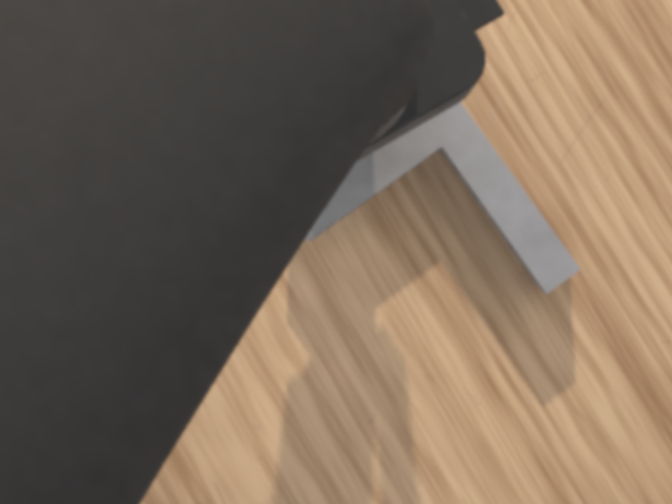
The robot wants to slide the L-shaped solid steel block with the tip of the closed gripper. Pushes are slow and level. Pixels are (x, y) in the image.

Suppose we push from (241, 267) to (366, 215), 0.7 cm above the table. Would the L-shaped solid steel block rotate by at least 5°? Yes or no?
No
